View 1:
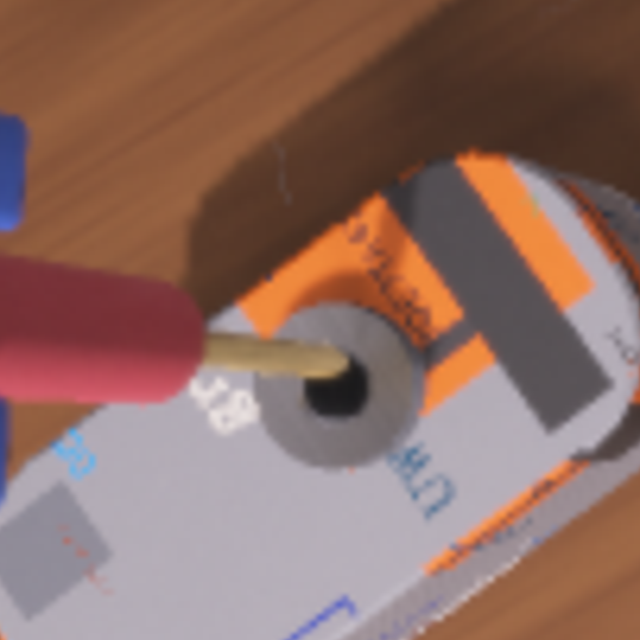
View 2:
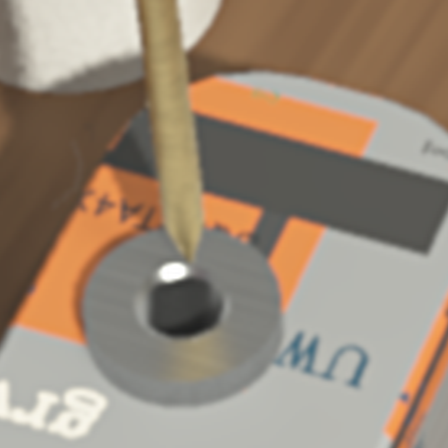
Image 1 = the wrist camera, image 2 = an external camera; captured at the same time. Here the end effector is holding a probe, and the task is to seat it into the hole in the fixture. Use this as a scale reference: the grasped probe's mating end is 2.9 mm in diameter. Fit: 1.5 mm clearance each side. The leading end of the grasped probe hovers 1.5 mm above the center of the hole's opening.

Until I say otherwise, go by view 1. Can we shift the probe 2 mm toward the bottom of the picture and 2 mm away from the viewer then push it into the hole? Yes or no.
No. Tilt the probe's rear end 2° toward the bottom of the picture, pivoting on its tip. Then make that move, and push it straight in.
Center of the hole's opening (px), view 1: (333, 386)
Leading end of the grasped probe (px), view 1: (347, 363)
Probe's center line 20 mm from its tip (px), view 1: (235, 351)
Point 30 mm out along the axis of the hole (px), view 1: (155, 386)
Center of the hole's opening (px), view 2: (182, 302)
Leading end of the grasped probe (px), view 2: (189, 260)
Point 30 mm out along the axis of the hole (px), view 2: (153, 9)
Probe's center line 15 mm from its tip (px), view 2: (170, 114)
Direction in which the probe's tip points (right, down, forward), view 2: [0.05, 0.57, 0.82]
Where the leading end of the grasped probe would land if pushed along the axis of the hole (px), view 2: (190, 273)
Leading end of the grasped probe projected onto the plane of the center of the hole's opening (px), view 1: (354, 363)

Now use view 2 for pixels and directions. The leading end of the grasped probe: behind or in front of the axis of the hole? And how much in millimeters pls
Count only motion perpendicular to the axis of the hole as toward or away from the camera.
3 mm behind

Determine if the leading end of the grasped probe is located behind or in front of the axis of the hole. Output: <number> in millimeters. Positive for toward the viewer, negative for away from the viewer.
-3
